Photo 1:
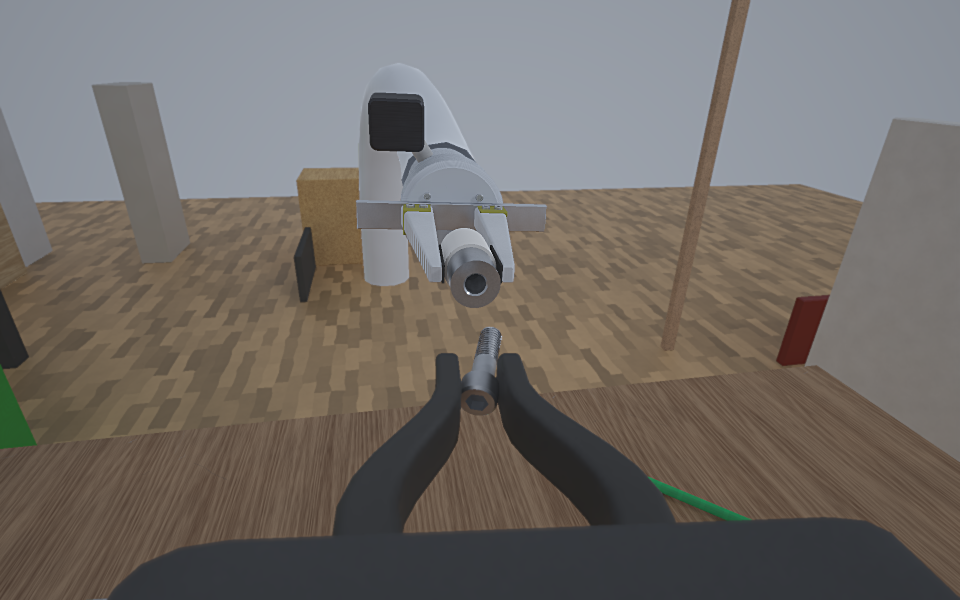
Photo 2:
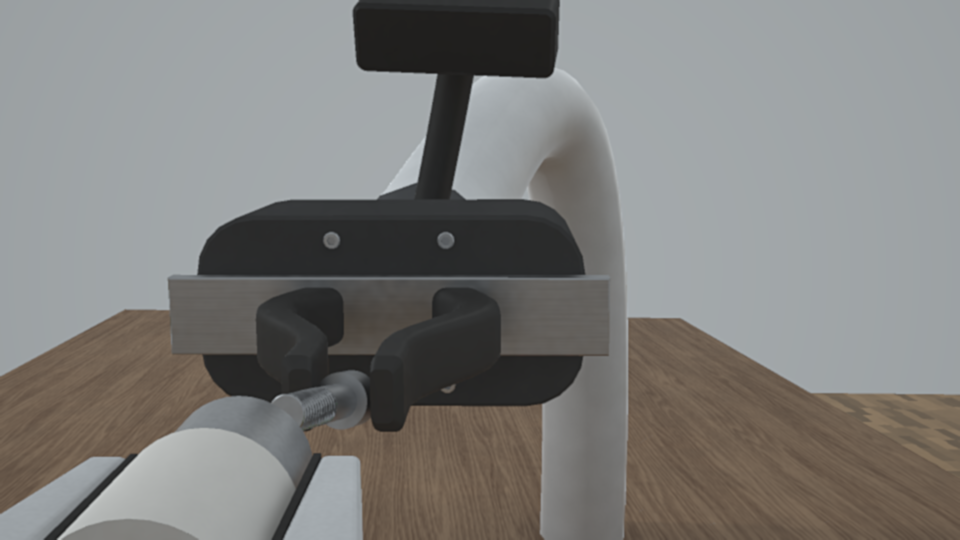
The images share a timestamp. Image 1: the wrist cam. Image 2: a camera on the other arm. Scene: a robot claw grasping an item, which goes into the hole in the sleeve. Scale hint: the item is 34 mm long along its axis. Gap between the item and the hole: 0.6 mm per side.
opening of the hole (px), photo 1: (475, 284)
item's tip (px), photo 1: (491, 335)
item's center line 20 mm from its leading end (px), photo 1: (483, 371)
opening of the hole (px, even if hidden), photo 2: (241, 465)
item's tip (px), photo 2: (285, 414)
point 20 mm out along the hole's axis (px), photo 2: (267, 424)
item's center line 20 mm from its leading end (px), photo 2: (327, 404)
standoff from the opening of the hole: 39.7 mm
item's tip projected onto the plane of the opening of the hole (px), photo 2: (238, 492)
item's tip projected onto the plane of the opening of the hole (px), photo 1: (476, 294)
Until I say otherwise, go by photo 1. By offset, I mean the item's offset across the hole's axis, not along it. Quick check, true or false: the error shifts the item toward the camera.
False
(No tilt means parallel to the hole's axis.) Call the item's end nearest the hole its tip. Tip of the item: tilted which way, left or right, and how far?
18° to the right
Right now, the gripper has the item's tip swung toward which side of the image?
Right
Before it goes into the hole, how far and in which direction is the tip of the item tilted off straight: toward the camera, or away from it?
5° toward the camera
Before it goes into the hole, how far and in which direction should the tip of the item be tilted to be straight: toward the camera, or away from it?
5° away from the camera
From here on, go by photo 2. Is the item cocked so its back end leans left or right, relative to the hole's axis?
right
